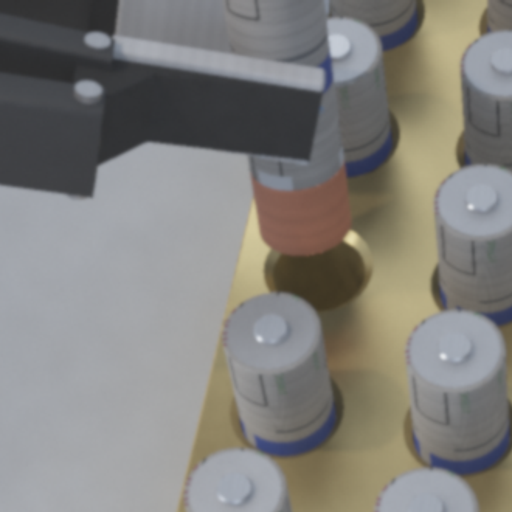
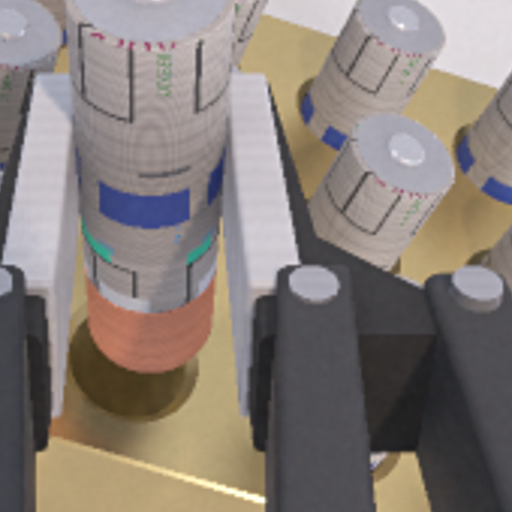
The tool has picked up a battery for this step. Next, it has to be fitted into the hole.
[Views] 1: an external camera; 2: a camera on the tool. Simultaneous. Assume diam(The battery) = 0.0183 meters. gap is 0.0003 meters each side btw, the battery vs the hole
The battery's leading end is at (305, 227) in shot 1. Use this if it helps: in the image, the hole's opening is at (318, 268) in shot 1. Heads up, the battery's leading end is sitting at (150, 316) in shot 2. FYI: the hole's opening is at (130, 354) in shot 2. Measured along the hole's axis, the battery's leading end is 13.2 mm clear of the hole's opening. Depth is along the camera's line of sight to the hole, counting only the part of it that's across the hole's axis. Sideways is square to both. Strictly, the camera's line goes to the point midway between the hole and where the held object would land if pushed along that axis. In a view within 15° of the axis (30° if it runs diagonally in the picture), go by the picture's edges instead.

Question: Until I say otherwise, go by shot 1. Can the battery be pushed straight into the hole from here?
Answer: No. Swing the battery's rear end 15° closer to the camera, pivoting on its tip. Shift the battery 1.2 mm right. Then slide it straight in.

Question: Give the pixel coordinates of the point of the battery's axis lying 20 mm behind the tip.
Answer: (293, 144)

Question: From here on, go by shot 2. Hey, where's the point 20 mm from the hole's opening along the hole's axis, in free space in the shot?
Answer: (164, 284)

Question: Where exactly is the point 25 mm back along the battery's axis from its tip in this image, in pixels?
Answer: (150, 214)

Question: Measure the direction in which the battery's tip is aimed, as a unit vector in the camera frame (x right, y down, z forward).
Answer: [0.00, 0.72, 0.69]

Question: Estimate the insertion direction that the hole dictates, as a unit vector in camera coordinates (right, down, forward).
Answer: [-0.26, 0.71, 0.66]

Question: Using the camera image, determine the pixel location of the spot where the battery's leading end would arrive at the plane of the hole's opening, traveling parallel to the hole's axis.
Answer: (128, 361)

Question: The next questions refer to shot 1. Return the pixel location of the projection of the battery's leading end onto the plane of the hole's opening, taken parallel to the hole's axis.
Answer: (312, 267)

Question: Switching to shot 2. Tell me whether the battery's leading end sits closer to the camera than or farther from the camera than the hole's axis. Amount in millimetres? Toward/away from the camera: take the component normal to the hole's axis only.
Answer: 1.2 mm closer

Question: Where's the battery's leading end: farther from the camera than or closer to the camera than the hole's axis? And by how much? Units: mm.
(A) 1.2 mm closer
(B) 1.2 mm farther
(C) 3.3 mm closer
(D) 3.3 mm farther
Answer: A
